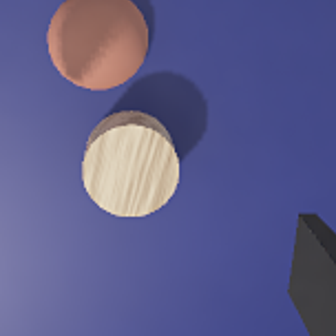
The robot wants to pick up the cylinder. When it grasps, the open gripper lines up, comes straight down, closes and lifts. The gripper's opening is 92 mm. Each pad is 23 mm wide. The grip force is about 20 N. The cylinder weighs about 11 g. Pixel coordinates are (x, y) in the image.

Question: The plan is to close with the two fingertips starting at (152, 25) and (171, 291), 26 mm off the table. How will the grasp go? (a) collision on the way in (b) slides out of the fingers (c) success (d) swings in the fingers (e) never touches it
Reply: e
